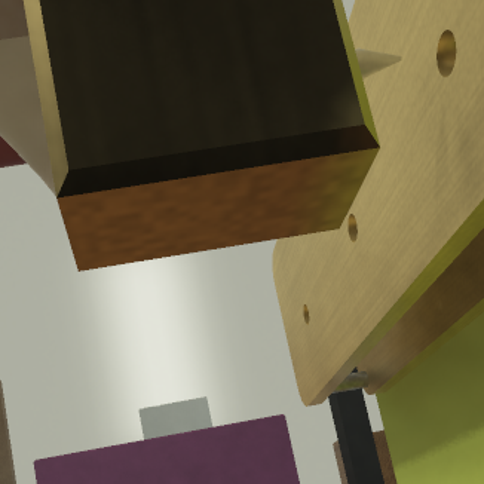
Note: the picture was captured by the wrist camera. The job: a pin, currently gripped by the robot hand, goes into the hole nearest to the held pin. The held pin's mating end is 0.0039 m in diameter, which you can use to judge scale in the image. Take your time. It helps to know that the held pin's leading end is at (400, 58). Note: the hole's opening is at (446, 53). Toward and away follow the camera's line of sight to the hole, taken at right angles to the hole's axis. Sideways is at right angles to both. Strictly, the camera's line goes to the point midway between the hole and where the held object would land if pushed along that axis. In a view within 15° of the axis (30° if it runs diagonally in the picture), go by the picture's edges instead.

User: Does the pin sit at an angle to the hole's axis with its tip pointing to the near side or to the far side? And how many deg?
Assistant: 0°
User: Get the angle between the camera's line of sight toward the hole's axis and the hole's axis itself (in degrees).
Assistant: 64
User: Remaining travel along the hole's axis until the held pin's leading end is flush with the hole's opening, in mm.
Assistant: 6.2 mm
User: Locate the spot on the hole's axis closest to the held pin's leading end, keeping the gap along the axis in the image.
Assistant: (401, 60)
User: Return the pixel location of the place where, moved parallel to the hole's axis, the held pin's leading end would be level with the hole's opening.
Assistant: (445, 51)
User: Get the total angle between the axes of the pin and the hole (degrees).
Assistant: 0
